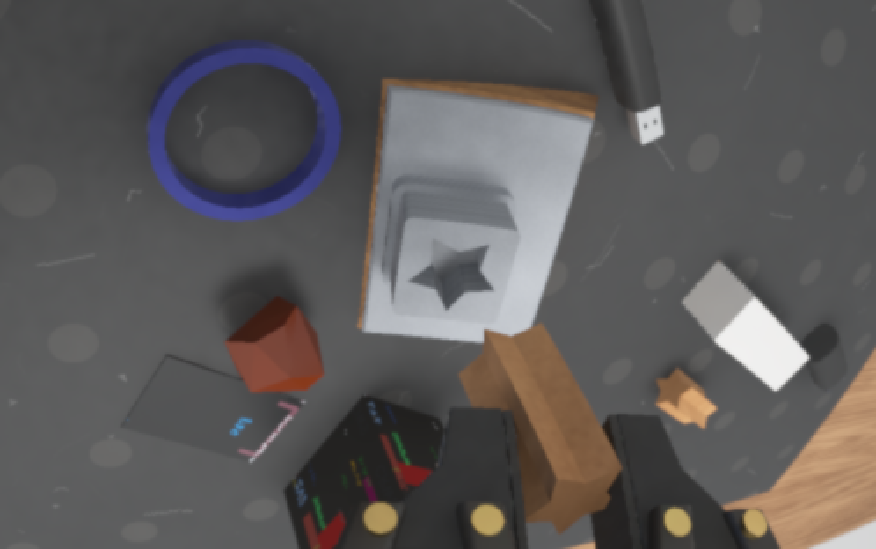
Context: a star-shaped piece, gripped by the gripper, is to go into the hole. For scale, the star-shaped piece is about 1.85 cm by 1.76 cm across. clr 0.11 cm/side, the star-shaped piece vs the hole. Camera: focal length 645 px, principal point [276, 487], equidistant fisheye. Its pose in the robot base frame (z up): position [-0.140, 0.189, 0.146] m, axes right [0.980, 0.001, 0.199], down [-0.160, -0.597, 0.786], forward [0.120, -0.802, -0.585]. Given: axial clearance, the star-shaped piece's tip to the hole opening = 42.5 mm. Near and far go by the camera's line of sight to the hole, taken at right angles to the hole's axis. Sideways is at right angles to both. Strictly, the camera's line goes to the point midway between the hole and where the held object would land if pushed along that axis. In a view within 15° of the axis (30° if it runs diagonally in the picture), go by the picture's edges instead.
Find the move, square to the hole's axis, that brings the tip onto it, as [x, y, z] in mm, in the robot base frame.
[-3.0, -10.7, -0.9]

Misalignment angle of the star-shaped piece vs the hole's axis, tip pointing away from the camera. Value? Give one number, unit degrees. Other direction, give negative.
-5

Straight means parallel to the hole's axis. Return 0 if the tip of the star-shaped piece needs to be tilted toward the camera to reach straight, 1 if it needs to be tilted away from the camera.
1

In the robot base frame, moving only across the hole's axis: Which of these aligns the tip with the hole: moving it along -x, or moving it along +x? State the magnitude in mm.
3.0 mm -x

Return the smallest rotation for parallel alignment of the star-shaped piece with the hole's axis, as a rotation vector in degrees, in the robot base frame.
[0, -12, 0]

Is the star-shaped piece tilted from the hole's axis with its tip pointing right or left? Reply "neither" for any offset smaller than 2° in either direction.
Left

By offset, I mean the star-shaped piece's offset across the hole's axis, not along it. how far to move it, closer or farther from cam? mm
farther, 8.7 mm

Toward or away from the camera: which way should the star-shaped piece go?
Away from the camera

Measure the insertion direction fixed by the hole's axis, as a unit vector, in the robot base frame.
[0.28, 0.00, -0.96]
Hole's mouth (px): [454, 273]
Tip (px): [506, 357]
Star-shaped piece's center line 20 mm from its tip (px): [546, 438]
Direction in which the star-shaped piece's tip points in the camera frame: [-0.12, -0.80, 0.59]
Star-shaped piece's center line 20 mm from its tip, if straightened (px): [523, 437]
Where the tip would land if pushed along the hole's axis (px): [474, 238]
